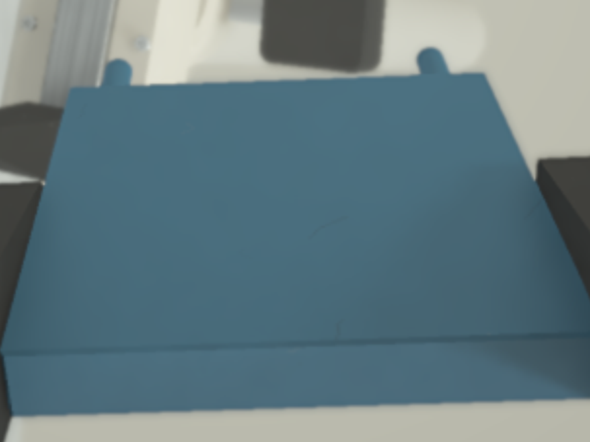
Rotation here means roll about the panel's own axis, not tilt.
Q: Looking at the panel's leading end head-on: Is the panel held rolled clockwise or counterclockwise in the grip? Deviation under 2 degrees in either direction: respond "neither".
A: neither
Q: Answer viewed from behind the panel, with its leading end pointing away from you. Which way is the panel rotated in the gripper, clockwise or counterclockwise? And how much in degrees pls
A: clockwise, 2 degrees
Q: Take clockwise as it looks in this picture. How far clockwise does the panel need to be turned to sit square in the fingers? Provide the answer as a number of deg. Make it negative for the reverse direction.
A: -2
